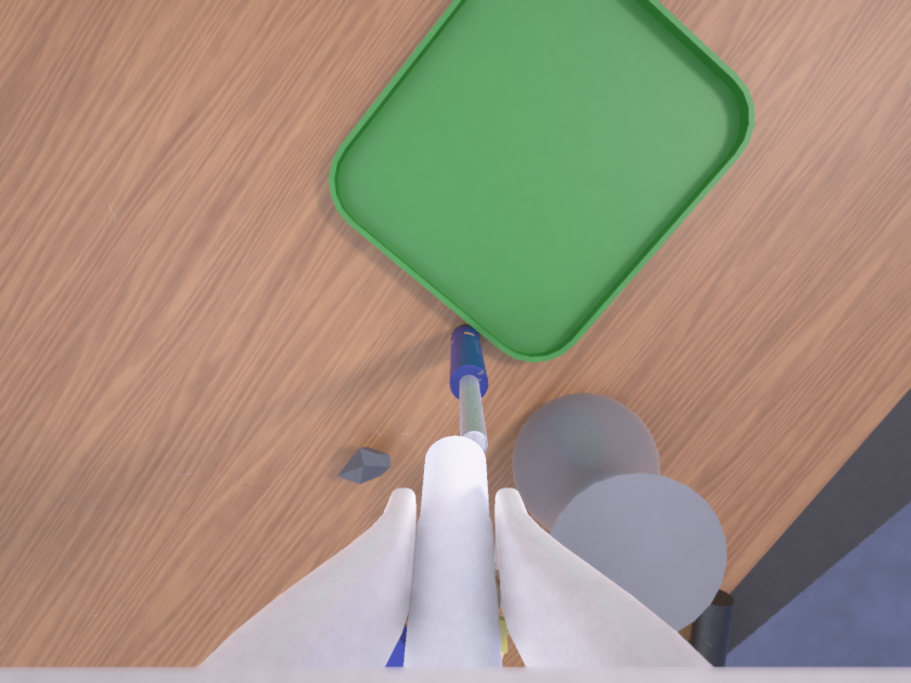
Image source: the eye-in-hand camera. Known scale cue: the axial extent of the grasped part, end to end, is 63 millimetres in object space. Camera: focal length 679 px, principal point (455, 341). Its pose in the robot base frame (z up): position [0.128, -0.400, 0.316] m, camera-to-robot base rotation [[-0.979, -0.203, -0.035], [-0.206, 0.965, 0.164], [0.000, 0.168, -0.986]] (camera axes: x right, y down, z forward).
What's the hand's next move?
Swing the grasped part's back end 13° toward the camera, pivoting on its leading end. Shift the grasped part 4.5 mm right. Then push it straight on.
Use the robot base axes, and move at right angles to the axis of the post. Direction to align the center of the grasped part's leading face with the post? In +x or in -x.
-x
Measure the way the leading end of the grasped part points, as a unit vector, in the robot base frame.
[0.04, -0.22, -0.98]
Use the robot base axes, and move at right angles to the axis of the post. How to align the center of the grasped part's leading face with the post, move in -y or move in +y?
-y
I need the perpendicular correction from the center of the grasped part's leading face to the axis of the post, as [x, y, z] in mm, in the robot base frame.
[-4.4, -1.2, 0.0]
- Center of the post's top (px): (474, 444)
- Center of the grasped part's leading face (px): (455, 461)
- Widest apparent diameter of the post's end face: 23 px
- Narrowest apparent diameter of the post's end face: 22 px
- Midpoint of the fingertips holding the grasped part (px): (455, 532)
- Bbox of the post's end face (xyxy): [462, 434, 485, 455]
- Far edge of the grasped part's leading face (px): (456, 487)
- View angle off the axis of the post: 18°
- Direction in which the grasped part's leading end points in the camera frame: [0.01, -0.38, 0.92]
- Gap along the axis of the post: 11.2 mm
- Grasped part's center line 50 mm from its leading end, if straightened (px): (455, 573)
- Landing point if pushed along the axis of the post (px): (455, 445)
